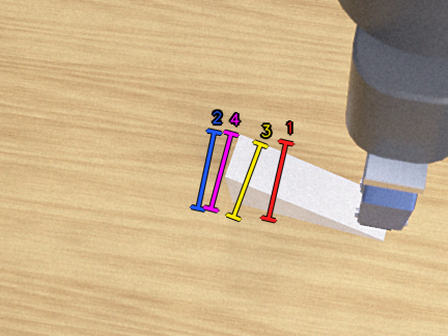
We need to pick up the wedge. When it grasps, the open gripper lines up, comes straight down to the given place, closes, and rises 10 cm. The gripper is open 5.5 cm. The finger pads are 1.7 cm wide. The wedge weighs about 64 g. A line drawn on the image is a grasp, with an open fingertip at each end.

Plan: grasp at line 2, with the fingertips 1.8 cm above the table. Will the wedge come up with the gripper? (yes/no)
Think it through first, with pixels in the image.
Open fingertips: [198, 208] and [214, 132]
Way in: clear.
Between the pads: nothing. They close 0.9 cm to the side of it.
Answer: no
